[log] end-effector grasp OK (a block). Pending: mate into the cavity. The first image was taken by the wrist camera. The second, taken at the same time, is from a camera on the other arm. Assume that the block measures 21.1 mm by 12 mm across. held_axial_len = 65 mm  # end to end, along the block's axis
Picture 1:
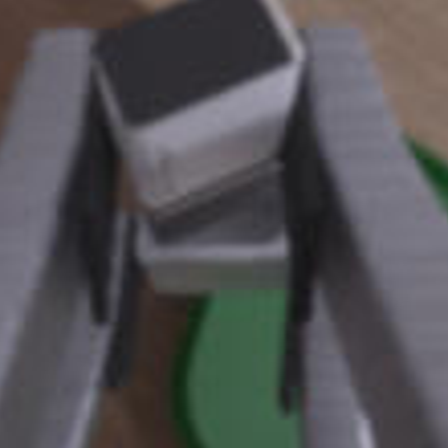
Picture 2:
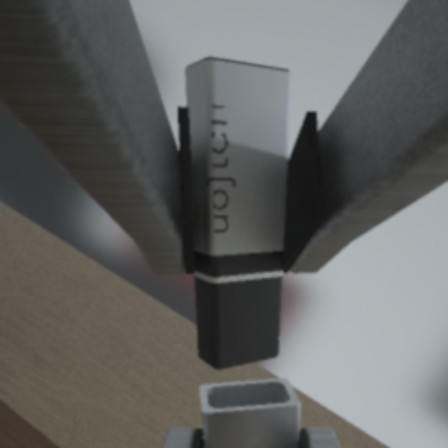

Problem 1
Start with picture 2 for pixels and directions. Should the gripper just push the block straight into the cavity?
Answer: Not yet. Swing the block's back end 2 degrees left, pivoting on its tip. Turn it 23 degrees clockwise, as seen from its back end. Shift the block 2 mm right. Then guide it straight in.

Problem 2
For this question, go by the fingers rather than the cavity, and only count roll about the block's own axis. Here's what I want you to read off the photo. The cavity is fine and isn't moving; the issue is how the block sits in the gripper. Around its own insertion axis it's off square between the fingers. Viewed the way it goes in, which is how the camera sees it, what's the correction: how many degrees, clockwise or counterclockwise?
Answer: 23 degrees clockwise

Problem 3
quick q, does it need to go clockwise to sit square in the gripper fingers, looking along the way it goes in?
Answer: yes
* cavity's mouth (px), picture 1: (215, 204)
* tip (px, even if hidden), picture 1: (199, 192)
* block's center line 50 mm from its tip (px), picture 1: (197, 92)
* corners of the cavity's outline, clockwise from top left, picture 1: (149, 164), (280, 161), (285, 245), (148, 248)
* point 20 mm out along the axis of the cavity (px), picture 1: (212, 175)
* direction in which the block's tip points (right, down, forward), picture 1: [0.02, 0.42, 0.91]
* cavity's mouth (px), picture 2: (247, 394)
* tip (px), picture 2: (238, 357)
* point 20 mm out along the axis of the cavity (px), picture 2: (246, 329)
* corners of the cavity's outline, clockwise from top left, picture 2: (206, 387), (282, 380), (293, 402), (208, 409)
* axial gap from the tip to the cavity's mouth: 12 mm
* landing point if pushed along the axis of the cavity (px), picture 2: (240, 396)
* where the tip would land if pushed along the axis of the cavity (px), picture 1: (202, 208)
